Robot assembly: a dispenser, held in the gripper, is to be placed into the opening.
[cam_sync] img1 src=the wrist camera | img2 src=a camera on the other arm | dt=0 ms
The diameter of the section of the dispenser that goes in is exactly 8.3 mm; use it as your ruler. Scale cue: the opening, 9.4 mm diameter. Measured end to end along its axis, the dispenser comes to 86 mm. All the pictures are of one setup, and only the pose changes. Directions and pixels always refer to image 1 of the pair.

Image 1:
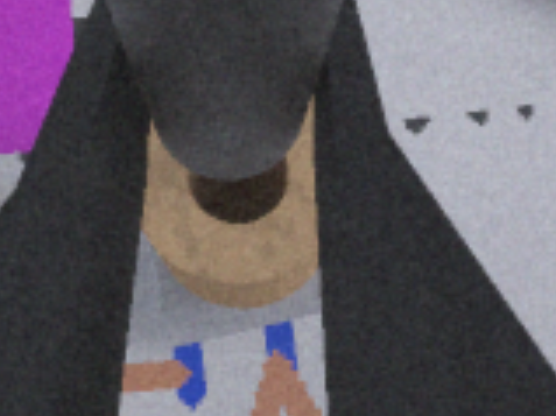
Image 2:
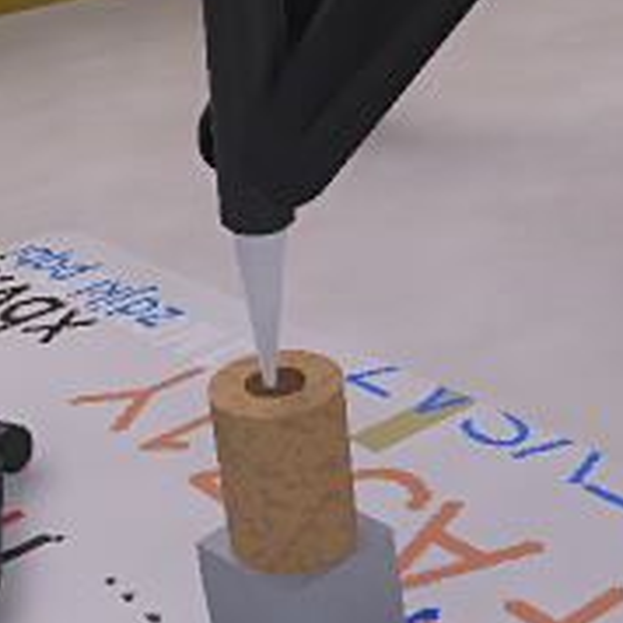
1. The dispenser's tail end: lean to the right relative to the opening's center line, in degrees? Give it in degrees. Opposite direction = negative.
1

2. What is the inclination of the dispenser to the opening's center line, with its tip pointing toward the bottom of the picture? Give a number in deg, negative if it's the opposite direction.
-4

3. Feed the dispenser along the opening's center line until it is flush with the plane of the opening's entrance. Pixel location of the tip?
[229, 160]

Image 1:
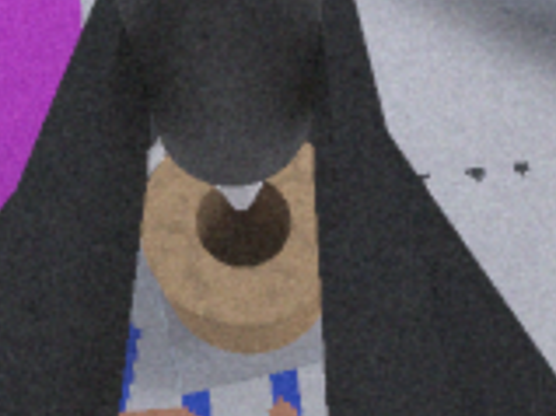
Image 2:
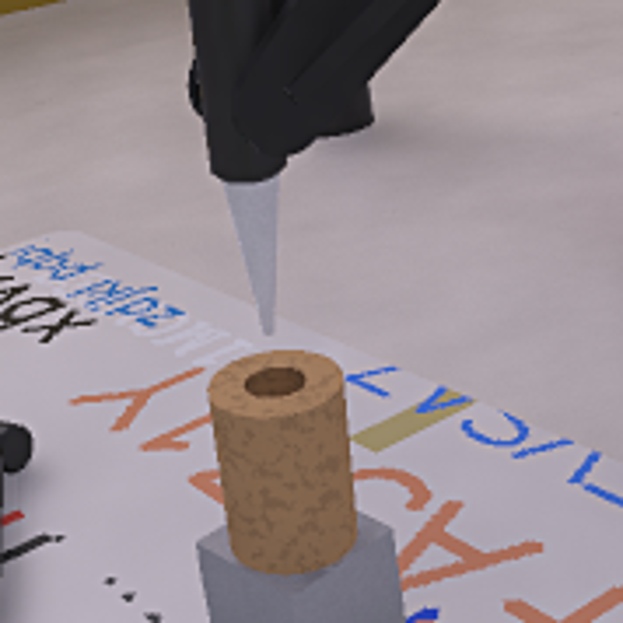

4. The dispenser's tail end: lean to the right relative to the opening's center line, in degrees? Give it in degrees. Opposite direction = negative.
0

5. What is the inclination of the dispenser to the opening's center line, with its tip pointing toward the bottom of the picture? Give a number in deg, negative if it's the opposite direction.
0

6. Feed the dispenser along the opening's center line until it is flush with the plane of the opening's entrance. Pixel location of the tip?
[243, 221]

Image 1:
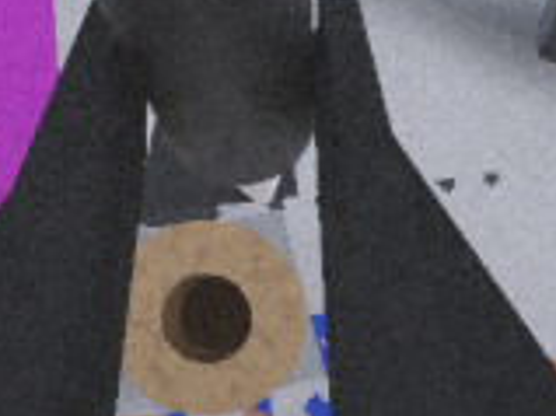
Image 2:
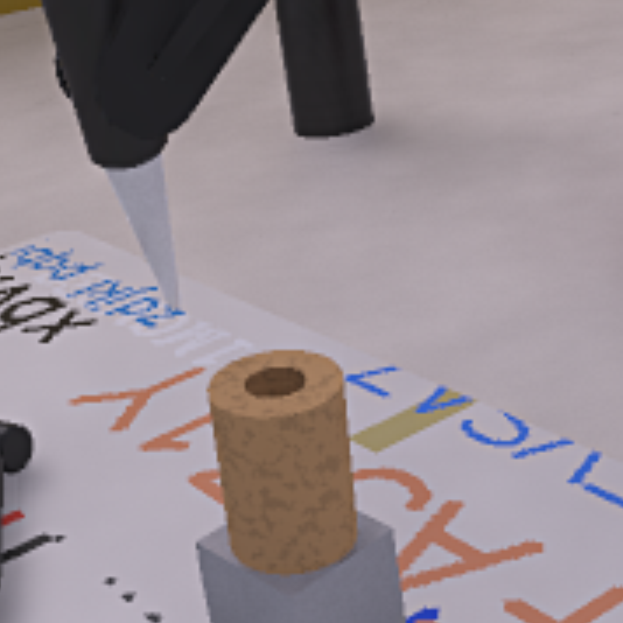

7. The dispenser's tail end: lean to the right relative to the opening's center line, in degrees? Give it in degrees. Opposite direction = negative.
-3

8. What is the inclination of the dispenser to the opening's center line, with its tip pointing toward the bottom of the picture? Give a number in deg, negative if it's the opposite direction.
8

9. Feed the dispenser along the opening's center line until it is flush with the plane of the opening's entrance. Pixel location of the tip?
[263, 207]

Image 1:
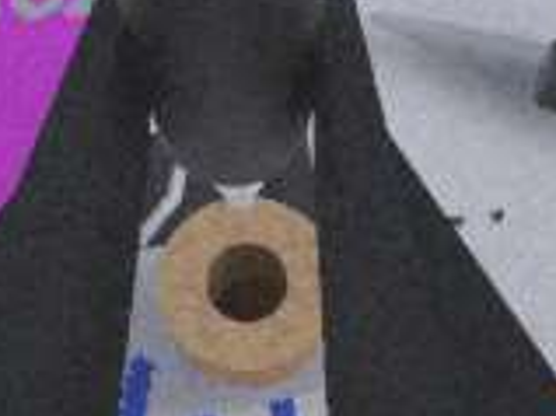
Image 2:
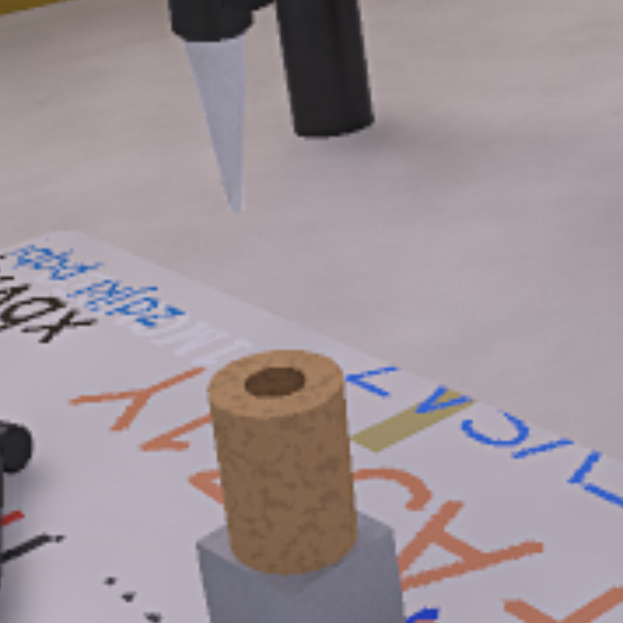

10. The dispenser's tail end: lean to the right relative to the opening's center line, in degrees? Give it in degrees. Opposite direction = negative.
0

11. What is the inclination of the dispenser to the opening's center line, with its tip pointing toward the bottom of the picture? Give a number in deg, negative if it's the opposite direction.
0

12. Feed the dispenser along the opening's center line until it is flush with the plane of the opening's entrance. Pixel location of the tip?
[247, 259]

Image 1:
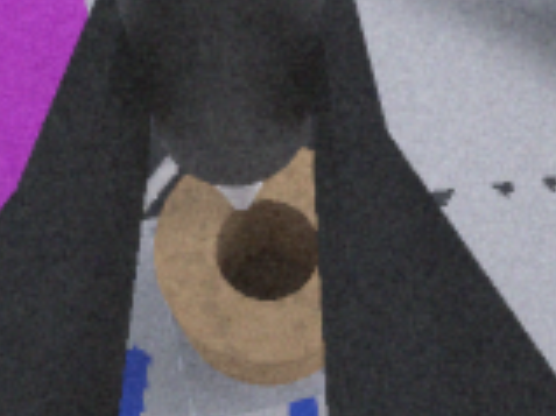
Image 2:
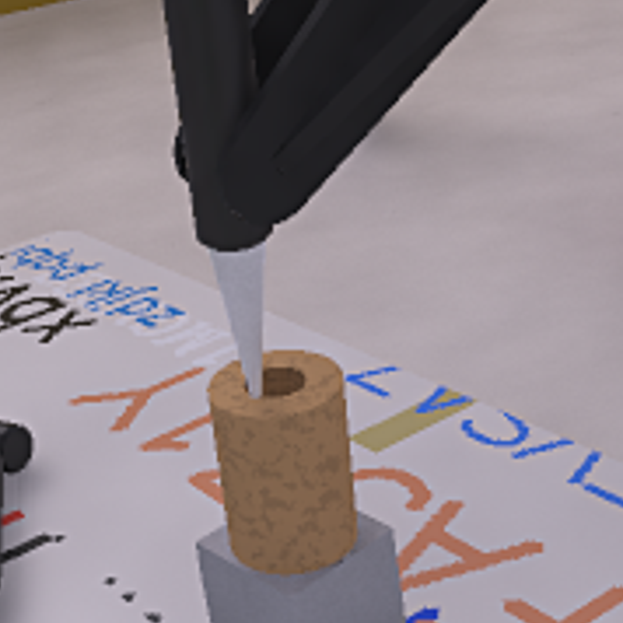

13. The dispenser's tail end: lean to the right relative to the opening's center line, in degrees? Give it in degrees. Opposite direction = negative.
0

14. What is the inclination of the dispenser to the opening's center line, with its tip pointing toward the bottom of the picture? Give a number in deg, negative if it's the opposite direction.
0

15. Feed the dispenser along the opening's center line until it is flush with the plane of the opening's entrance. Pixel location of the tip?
[241, 202]

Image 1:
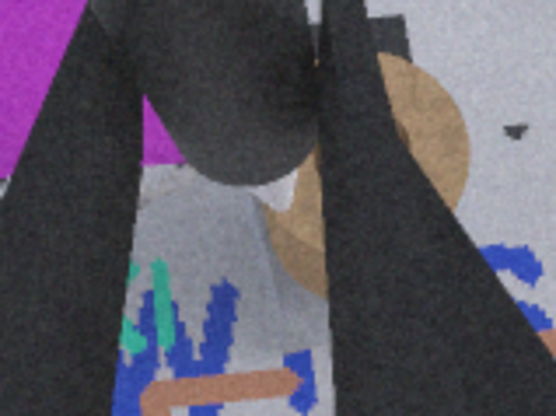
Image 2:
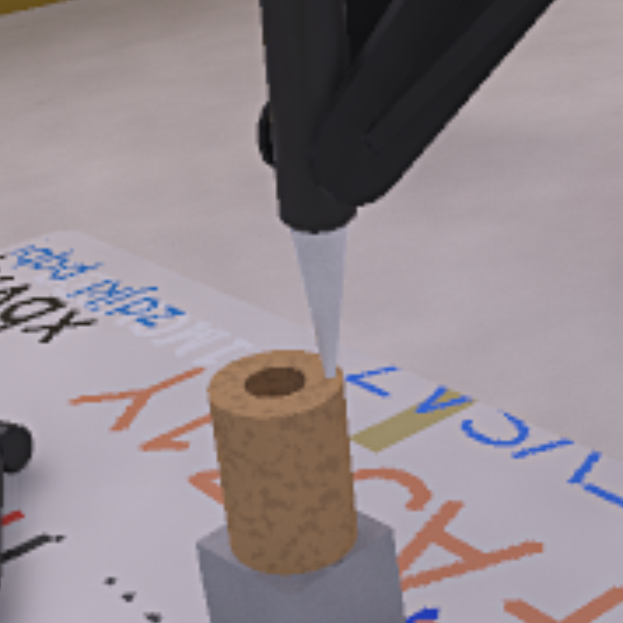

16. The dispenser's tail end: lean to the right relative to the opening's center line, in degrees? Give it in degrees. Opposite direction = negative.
-3

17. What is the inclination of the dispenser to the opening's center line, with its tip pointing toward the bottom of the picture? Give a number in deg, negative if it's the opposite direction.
0

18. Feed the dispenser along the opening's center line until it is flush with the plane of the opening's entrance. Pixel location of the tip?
[282, 209]
